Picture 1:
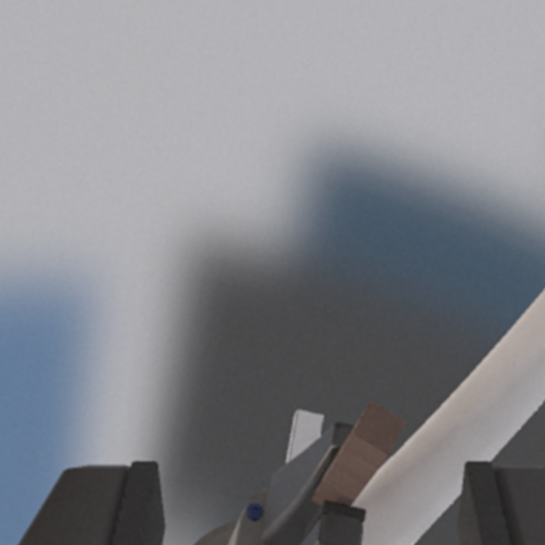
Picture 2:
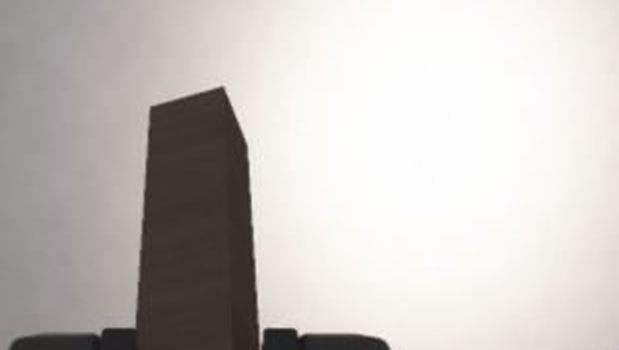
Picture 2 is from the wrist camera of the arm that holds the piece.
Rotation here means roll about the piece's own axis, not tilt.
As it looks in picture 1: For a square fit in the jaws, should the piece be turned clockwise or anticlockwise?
anticlockwise
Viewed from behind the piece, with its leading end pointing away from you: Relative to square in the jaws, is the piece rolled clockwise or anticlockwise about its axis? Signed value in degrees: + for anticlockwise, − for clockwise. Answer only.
19.1
